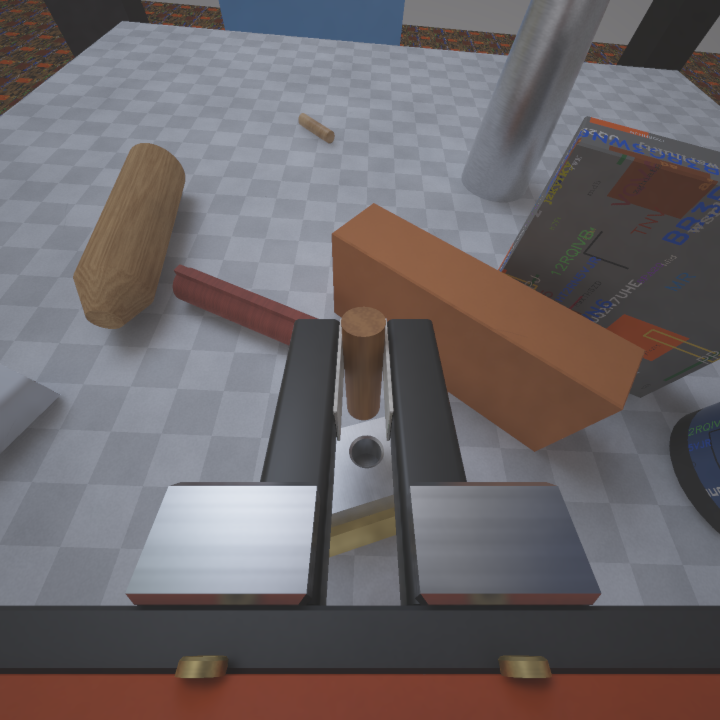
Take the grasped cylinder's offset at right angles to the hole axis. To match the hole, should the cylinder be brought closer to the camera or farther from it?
Closer
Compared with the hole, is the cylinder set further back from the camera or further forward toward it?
Further back
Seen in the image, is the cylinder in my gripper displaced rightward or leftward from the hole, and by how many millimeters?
Leftward, 1 mm
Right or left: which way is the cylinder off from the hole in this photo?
It's off to the left.
